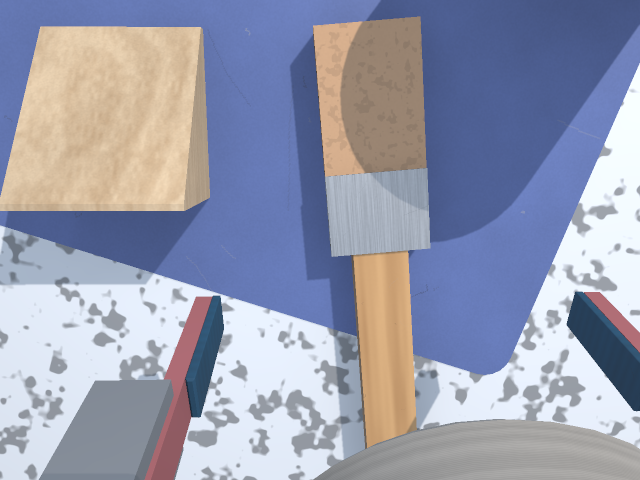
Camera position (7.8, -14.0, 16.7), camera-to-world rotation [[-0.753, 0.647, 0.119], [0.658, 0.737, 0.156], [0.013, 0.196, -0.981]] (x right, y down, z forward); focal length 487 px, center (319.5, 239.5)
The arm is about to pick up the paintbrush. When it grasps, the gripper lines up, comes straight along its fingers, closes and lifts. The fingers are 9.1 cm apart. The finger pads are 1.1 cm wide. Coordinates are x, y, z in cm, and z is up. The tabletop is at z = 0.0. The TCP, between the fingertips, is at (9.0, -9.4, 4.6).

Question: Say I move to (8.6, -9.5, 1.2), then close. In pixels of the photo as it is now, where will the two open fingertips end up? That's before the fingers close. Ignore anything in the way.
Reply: (246, 266) and (522, 263)

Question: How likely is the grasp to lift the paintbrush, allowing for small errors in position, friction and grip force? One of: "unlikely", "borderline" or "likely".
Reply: borderline

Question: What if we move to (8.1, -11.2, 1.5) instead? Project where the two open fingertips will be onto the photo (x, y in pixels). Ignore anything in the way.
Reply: (220, 218) and (506, 216)

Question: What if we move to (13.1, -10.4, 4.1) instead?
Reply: (92, 373) and (419, 369)

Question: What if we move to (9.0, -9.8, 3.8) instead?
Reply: (216, 289) and (545, 286)

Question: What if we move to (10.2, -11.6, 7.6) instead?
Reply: (71, 320) and (532, 314)
